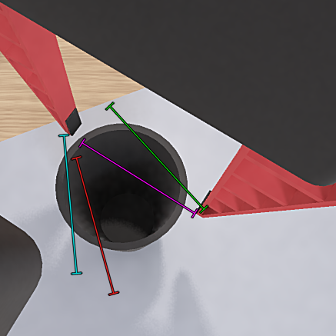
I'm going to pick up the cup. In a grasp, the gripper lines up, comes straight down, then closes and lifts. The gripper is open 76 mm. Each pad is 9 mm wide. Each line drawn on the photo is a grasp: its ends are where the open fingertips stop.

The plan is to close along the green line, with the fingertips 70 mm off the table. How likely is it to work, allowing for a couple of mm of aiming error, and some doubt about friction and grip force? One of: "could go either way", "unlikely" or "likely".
unlikely
